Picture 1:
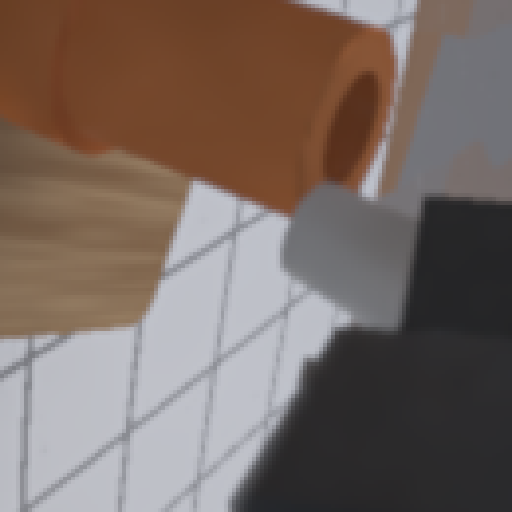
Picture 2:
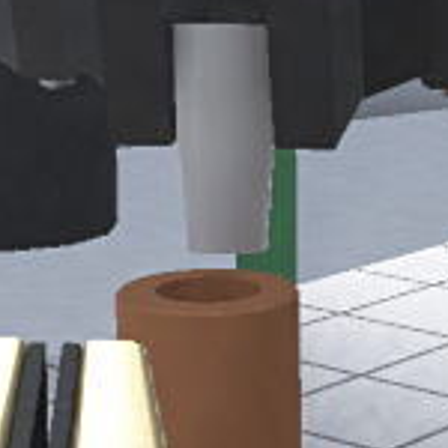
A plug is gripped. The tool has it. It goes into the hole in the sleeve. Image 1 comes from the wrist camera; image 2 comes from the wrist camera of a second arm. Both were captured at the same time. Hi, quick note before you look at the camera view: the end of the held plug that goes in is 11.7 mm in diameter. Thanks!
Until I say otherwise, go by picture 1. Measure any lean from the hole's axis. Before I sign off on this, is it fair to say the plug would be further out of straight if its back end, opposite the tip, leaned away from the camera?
No
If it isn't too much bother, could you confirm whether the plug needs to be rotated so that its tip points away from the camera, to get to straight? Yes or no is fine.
No
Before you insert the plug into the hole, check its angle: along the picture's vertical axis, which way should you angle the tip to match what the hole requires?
Down
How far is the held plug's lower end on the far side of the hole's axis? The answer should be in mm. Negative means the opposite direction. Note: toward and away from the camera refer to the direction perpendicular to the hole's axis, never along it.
-6.5
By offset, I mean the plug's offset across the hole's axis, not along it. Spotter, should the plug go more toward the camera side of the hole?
No
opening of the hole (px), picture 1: [352, 129]
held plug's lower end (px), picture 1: [309, 228]
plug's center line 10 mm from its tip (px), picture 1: [400, 276]
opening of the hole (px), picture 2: [208, 289]
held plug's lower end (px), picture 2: [226, 250]
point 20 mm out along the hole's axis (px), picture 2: [204, 118]
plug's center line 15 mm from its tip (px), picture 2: [225, 126]
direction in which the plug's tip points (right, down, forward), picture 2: [-0.02, 0.99, 0.15]
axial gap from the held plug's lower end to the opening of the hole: 1.8 mm
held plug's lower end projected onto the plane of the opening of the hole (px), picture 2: [226, 264]
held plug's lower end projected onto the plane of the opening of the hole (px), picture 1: [292, 221]
